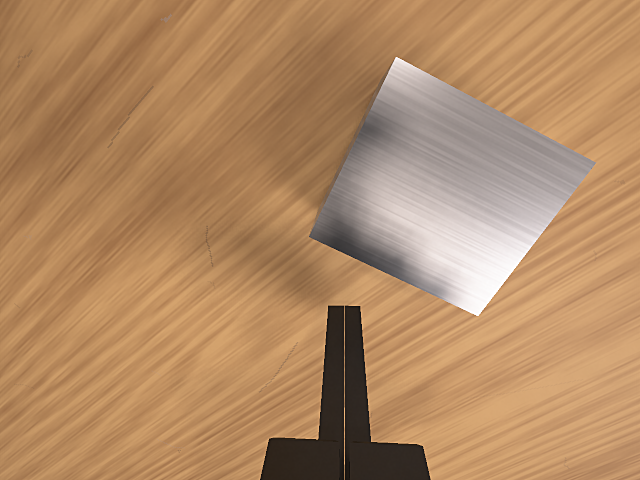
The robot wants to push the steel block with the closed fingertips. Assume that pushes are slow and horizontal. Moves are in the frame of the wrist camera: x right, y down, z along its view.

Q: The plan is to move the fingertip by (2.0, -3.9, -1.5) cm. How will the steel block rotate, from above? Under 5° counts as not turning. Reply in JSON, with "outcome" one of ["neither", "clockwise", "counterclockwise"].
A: {"outcome": "neither"}
